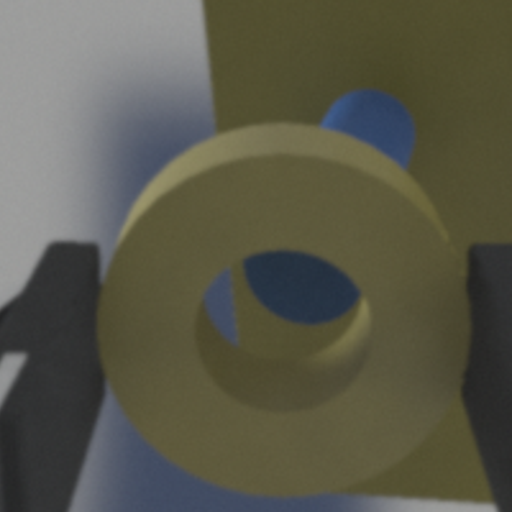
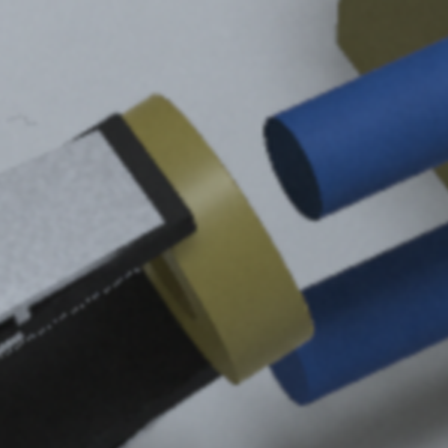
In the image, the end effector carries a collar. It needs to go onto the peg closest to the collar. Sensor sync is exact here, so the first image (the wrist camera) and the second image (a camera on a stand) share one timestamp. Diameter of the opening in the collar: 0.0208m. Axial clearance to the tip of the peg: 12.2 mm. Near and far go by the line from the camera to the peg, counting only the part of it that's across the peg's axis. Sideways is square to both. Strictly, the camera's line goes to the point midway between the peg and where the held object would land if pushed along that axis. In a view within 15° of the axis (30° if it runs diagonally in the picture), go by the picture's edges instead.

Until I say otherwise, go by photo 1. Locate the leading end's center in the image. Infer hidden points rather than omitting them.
[283, 286]

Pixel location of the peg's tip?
[303, 268]

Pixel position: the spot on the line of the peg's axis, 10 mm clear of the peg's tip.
[288, 300]

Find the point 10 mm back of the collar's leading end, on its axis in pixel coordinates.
[283, 319]

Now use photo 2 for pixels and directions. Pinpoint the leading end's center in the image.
[233, 214]

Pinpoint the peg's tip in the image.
[292, 169]

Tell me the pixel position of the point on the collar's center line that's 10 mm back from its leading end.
[177, 249]

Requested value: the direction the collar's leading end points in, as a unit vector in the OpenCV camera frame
[0.85, -0.52, 0.10]

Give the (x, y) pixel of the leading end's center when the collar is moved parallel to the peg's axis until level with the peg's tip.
[302, 183]

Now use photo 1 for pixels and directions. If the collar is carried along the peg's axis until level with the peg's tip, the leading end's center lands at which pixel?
[302, 248]

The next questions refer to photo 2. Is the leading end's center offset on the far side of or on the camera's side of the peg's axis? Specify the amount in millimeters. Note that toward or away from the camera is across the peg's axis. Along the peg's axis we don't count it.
1 mm to the camera's side

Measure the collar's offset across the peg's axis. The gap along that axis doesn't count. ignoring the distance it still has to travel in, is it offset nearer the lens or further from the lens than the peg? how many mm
nearer the lens, 1 mm

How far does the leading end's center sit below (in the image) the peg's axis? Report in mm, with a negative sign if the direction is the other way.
3

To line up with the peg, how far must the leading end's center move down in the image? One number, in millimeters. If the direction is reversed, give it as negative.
-3

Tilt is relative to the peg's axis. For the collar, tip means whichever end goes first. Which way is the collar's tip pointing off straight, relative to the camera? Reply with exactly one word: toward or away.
toward

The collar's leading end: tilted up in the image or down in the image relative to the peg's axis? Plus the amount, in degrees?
8° up

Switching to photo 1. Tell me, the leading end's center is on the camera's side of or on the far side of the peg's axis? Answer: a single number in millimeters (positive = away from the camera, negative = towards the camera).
-3

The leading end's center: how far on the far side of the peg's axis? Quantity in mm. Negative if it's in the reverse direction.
-3
